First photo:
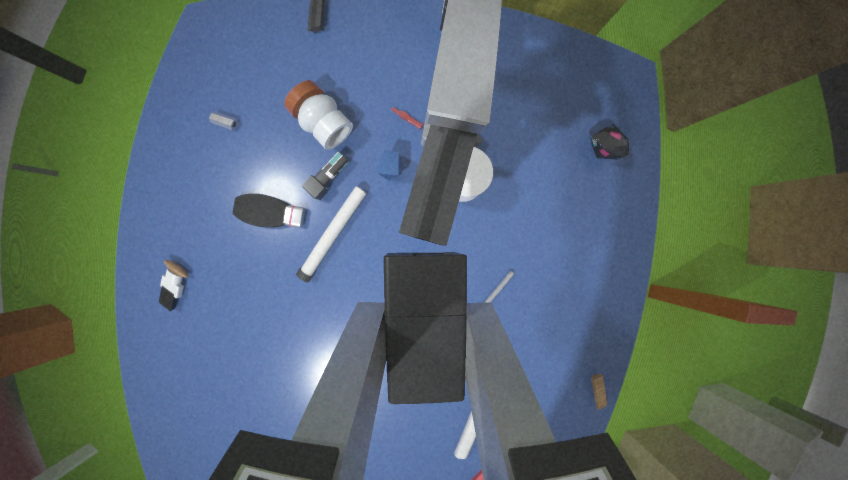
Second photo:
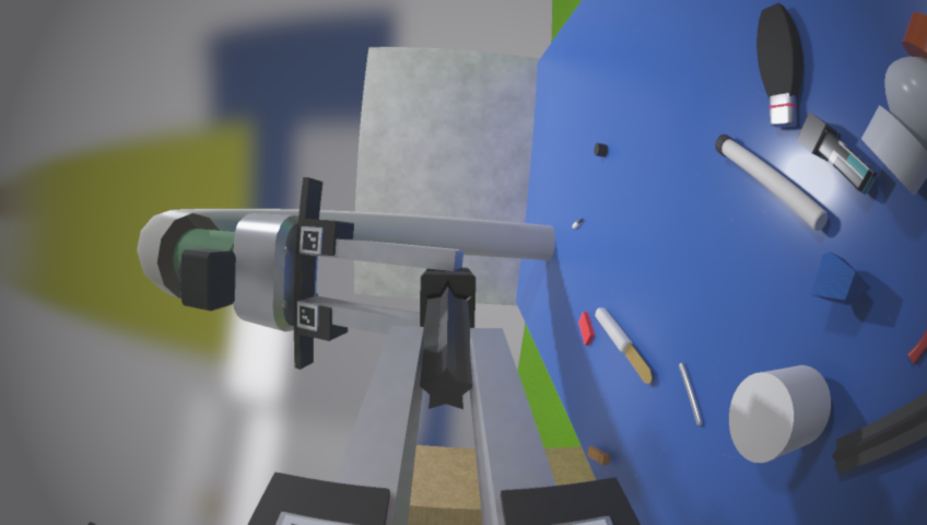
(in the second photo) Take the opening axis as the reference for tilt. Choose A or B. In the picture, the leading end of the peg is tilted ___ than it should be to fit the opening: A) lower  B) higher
B
